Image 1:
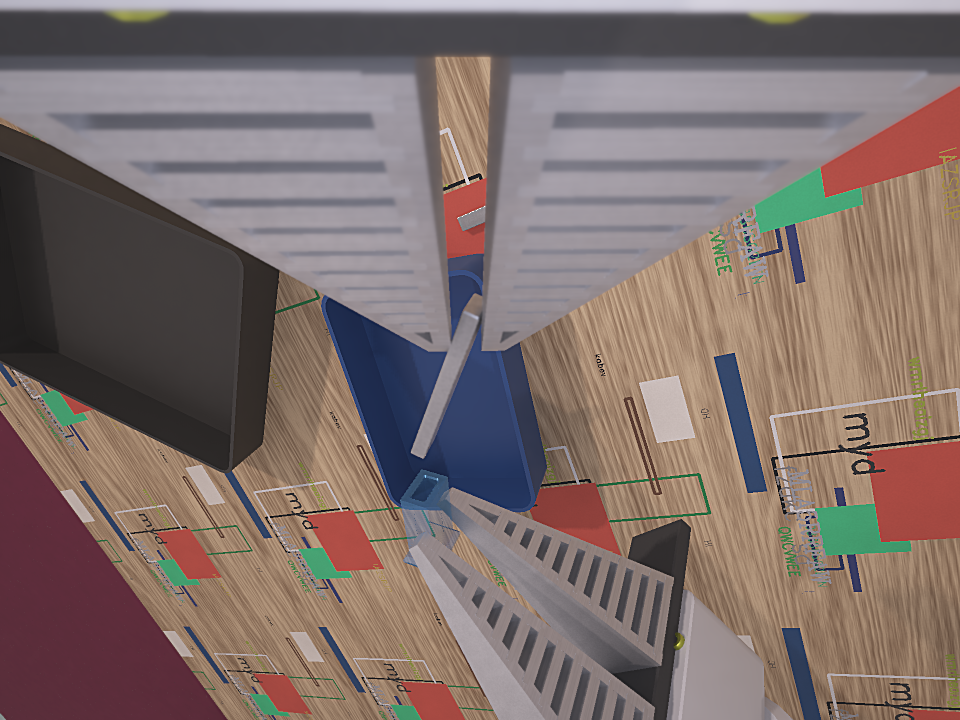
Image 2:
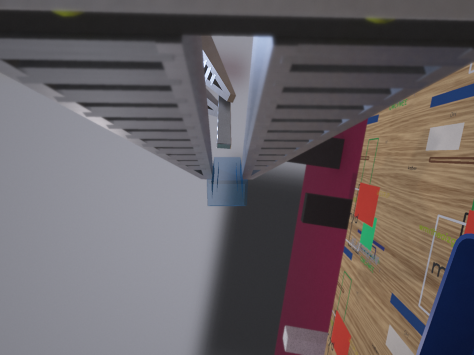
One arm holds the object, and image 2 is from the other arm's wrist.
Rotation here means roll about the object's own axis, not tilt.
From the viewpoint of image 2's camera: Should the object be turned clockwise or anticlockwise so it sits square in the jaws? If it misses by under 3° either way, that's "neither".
clockwise
